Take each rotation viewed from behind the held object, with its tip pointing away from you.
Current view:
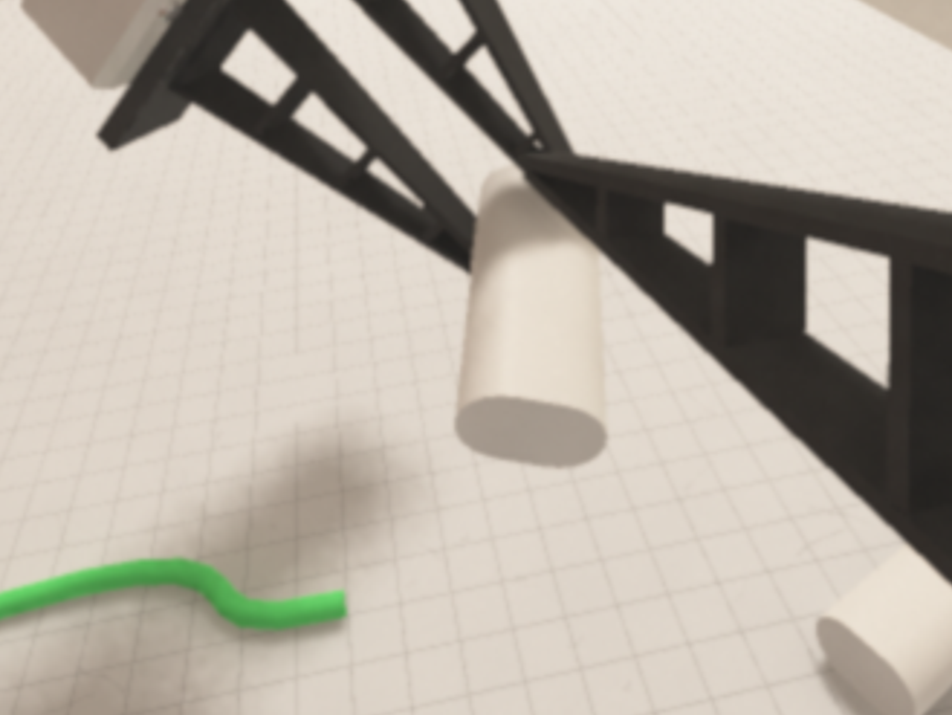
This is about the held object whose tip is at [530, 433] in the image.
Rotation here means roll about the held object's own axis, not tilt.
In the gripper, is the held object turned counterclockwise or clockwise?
Clockwise

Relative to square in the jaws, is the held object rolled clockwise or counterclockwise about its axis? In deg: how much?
Clockwise, 28°
